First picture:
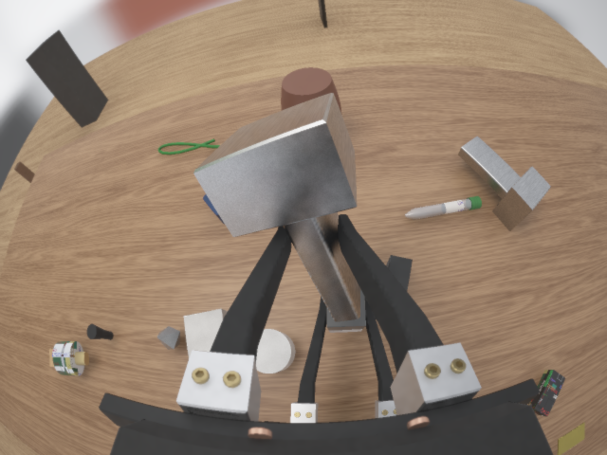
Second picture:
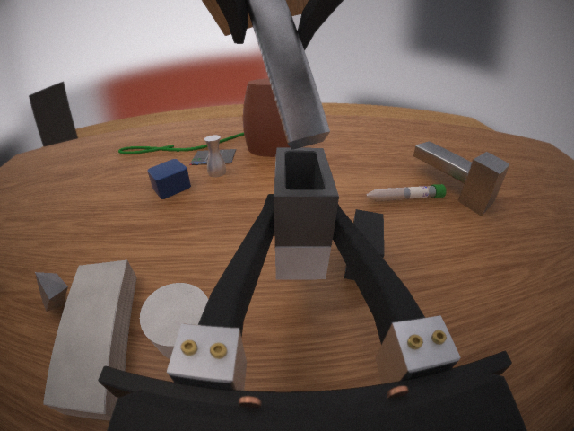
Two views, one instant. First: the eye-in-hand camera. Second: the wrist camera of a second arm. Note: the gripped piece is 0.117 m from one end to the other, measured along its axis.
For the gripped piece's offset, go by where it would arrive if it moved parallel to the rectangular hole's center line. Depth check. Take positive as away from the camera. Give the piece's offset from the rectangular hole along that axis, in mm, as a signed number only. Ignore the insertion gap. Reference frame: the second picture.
-5.9

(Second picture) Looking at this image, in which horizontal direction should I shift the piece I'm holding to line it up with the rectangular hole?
To the left.

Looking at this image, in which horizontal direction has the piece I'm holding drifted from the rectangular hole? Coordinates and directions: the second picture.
To the right.

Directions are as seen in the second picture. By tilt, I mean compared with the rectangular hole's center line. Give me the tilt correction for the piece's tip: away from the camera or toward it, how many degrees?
Away from the camera, 27°

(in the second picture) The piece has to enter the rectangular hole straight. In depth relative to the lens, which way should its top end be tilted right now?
Toward the lens

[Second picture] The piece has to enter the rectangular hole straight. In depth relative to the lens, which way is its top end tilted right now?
Away from the lens

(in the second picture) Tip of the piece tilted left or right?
Right

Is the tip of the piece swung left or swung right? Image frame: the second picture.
It's swung right.
